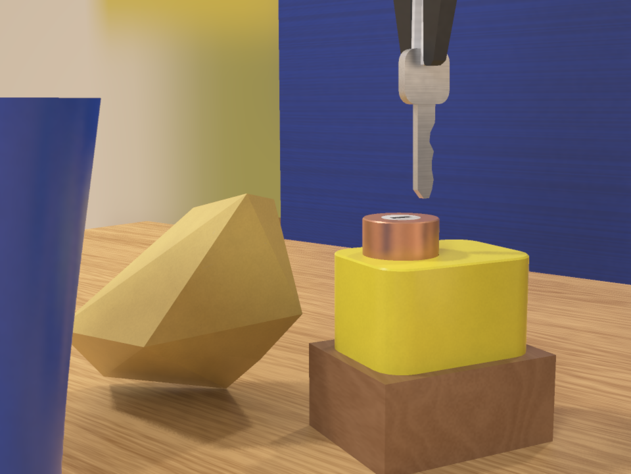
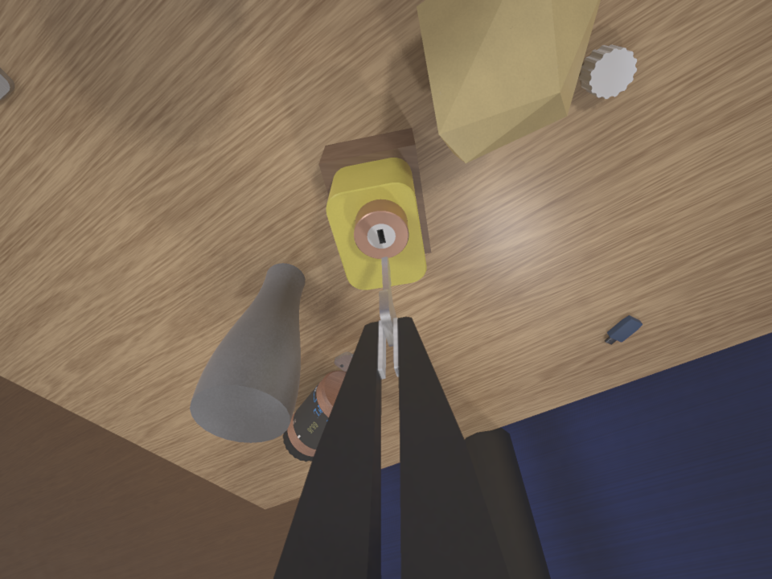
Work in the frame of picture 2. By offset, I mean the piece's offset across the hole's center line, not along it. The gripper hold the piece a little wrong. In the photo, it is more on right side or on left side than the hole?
Right side
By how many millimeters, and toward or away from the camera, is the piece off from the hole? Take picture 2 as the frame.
9.3 mm away from the camera.
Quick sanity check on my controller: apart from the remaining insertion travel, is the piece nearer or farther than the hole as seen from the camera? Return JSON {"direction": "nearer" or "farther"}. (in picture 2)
{"direction": "farther"}
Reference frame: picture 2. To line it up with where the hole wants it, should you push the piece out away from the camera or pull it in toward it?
Pull in
